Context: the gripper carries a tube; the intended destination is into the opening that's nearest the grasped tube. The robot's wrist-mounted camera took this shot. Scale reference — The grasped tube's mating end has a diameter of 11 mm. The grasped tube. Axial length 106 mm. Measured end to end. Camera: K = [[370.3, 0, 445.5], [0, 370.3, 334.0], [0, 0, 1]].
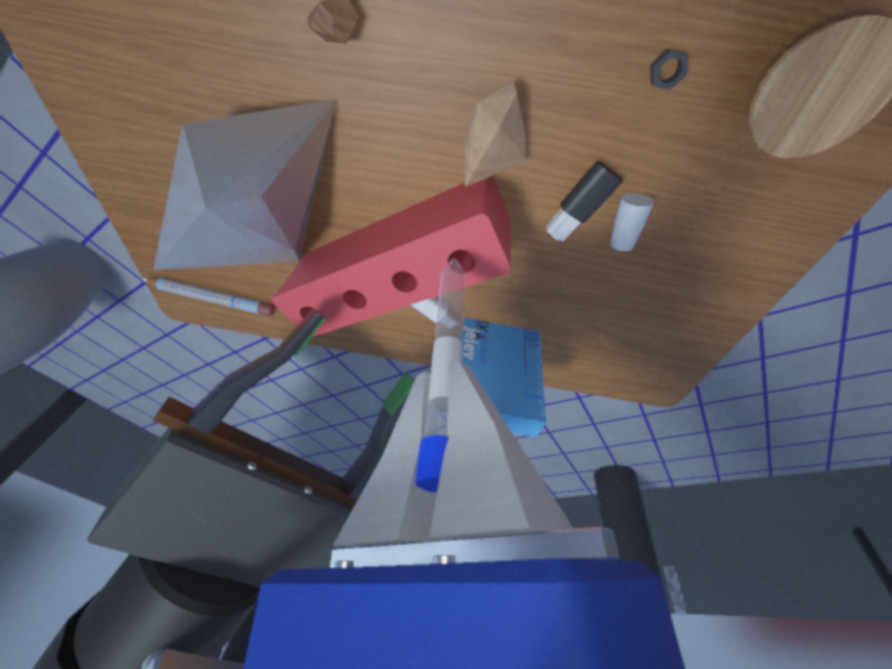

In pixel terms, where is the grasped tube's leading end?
[454, 261]
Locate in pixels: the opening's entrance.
[461, 262]
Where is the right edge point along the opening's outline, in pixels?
[475, 264]
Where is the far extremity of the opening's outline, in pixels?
[459, 273]
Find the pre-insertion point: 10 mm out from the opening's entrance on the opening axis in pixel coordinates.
[459, 273]
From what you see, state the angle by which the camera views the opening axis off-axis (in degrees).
33.4°
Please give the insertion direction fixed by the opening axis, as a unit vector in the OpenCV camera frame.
[0.13, -0.69, 0.71]
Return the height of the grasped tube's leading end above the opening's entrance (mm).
7 mm
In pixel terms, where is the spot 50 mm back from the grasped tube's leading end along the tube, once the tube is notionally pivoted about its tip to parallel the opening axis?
[439, 331]
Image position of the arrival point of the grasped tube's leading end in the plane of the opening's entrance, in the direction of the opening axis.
[455, 253]
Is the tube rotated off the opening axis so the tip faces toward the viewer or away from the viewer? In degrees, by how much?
Toward, 4.5°
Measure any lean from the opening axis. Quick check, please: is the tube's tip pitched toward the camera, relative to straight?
Yes
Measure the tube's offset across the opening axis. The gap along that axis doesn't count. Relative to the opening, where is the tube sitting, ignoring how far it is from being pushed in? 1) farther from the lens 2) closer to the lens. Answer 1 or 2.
2
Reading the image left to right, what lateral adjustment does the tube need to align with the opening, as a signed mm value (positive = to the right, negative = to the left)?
+4 mm
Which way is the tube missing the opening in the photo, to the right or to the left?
It's missing it to the left.
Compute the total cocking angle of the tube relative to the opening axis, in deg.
6.5°
